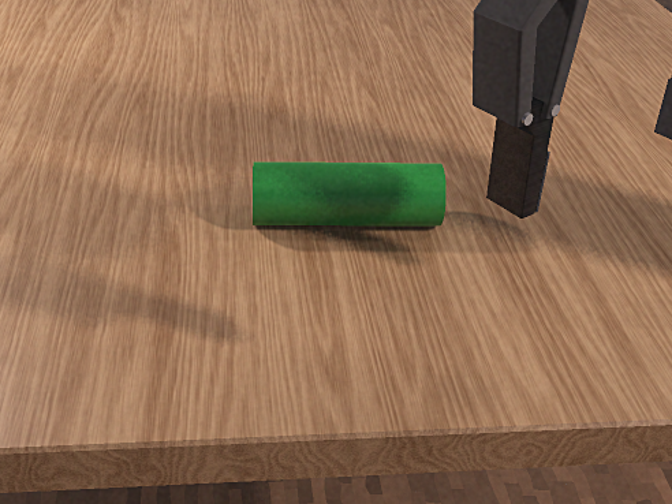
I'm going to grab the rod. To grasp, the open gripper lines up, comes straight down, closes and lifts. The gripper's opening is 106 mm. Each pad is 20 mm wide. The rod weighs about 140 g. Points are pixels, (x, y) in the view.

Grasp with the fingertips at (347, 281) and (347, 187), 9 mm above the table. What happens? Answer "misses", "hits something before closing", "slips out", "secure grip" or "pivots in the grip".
secure grip
